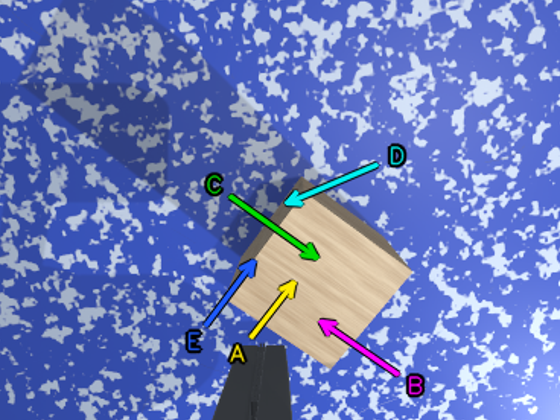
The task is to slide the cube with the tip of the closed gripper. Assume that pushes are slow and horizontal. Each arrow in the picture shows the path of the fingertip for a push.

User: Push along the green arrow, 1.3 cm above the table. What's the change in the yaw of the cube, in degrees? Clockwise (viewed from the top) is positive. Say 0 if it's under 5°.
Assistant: 0
